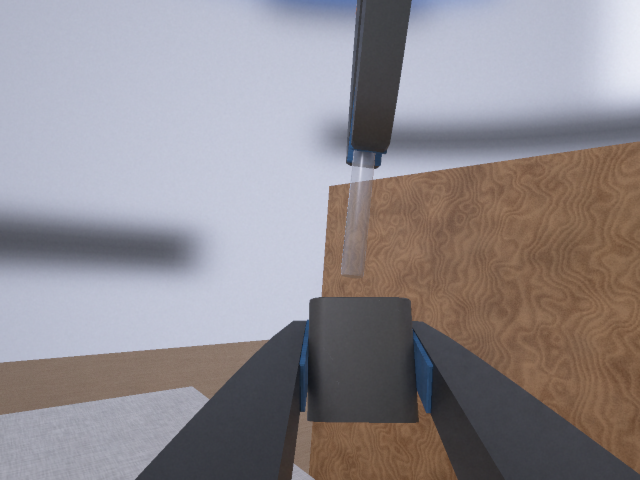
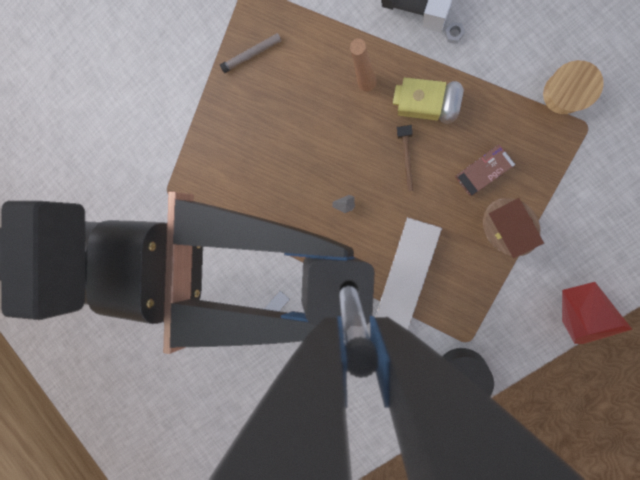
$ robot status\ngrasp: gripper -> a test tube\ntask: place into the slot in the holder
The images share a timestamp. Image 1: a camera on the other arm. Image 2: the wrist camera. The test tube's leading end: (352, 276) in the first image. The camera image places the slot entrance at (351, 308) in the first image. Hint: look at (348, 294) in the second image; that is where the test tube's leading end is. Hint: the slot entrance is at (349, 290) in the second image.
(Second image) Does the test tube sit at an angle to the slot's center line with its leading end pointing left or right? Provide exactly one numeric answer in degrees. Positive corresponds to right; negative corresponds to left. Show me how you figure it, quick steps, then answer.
Leading end at (348, 294)
50 mm back along its center line: (356, 334)
If it were straight, that would be at (374, 319)
The difference has a component of 17.3 px left
At about 2.74 px/mm, that's 17.3 / 2.74 = 6.3 mm
Its back end leans asin(6.3 / 50) = 7° that way, so its leading end points right
Answer: 7
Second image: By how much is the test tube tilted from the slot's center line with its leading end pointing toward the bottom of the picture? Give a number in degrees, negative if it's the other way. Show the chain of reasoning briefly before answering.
Leading end at (348, 294)
50 mm back along its center line: (356, 334)
If it were straight, that would be at (374, 319)
The difference has a component of 14.6 px toward the bottom of the picture
At about 2.77 px/mm, that's 14.6 / 2.77 = 5.3 mm
Its back end leans asin(5.3 / 50) = 6° that way, so its leading end points toward the top of the picture
Answer: -6
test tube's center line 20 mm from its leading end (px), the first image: (357, 224)
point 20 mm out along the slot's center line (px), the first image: (350, 256)
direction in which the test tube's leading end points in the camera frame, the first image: [-0.12, 0.97, -0.22]
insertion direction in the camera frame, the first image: [-0.01, 0.94, -0.34]
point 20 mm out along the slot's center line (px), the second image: (357, 297)
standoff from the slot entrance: 11.6 mm
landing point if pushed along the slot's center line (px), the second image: (344, 290)
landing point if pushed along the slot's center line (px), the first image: (352, 307)
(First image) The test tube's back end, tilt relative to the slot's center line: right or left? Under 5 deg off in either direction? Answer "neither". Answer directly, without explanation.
right
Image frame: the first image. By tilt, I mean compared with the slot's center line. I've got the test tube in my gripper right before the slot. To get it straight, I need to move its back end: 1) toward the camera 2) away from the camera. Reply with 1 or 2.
2
